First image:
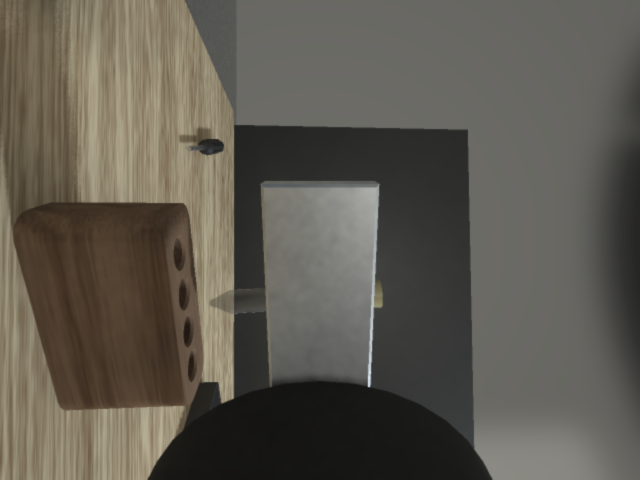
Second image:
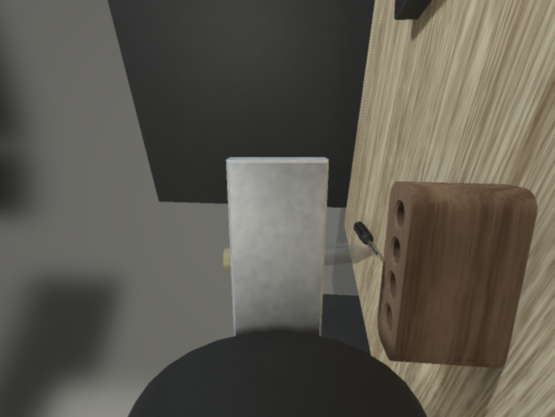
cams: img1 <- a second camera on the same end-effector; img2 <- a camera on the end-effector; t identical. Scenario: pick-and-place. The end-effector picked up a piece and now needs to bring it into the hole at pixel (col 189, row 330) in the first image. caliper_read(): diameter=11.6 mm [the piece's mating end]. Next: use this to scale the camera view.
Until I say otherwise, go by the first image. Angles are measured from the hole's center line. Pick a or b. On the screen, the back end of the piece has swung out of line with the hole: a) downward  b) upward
b
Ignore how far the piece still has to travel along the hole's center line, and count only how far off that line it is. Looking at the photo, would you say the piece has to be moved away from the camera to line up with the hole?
No
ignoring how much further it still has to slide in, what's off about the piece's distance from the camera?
it's too far
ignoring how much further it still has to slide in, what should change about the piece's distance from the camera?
make it closer
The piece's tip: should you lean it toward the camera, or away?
toward
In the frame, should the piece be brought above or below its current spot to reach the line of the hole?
Below
